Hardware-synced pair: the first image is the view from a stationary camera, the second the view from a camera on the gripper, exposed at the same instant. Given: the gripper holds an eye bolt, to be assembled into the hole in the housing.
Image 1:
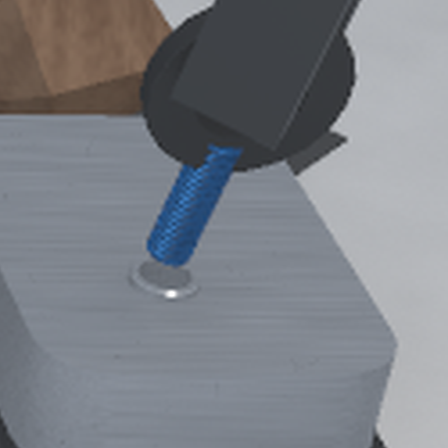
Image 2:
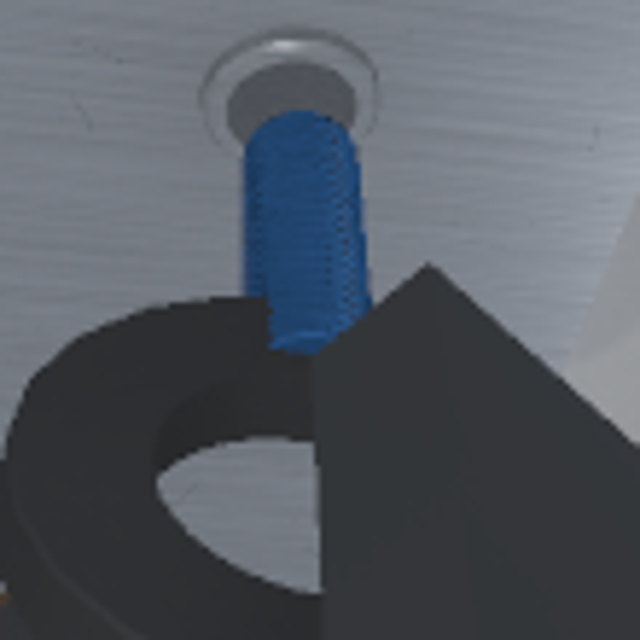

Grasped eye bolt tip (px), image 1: (167, 251)
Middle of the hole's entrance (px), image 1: (165, 274)
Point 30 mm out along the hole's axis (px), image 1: (200, 117)
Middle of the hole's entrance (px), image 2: (292, 110)
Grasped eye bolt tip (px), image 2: (299, 158)
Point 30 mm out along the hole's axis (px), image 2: (333, 456)
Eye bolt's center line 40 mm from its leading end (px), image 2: (317, 550)
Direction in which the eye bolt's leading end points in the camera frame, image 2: [-0.09, -0.46, 0.88]
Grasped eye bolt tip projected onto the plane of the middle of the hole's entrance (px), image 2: (294, 115)
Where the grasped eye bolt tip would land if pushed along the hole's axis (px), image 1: (163, 272)
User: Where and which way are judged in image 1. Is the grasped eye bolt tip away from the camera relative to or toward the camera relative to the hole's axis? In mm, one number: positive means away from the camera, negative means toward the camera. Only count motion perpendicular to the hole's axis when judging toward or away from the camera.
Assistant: 0
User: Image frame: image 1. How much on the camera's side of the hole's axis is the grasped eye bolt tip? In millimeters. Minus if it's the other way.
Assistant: 0
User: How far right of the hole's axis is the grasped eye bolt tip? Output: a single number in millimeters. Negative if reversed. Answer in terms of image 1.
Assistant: 0
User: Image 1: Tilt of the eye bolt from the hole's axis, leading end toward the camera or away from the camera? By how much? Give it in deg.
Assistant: Away, 9°
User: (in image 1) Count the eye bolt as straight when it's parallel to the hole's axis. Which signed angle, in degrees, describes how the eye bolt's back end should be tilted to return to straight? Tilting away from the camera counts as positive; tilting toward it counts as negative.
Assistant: +9°
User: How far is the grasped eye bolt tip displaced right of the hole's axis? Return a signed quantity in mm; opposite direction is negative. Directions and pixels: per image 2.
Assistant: 0
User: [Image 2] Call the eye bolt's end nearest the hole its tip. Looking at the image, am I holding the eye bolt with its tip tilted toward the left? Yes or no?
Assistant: No
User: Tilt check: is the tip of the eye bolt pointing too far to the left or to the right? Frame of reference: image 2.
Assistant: right
